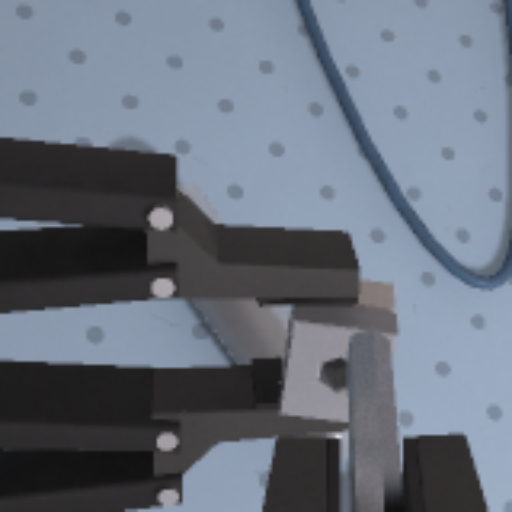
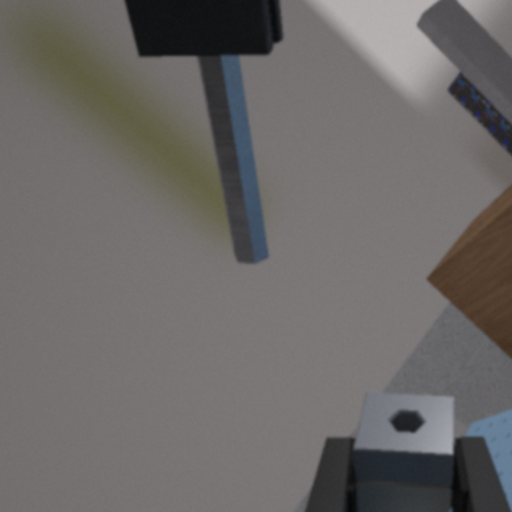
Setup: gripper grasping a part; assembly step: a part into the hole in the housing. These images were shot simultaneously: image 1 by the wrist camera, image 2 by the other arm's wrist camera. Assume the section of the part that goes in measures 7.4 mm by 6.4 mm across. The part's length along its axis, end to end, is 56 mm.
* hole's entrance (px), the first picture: [337, 375]
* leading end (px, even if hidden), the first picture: [368, 345]
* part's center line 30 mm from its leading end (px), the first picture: [374, 456]
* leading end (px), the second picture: [251, 258]
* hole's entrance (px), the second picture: [406, 421]
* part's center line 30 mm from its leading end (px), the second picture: [224, 97]
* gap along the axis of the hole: 41.2 mm
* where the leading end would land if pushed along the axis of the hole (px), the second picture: [278, 413]
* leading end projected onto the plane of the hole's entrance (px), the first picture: [362, 238]
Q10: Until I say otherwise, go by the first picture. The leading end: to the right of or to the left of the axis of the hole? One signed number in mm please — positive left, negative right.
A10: -5.9
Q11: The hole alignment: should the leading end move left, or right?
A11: left
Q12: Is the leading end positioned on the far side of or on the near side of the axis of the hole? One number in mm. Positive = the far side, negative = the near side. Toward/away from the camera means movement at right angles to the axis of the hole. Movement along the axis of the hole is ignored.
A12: -31.3
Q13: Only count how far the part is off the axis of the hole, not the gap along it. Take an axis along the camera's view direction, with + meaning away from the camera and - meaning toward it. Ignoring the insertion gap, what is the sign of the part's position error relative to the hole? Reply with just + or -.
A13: -
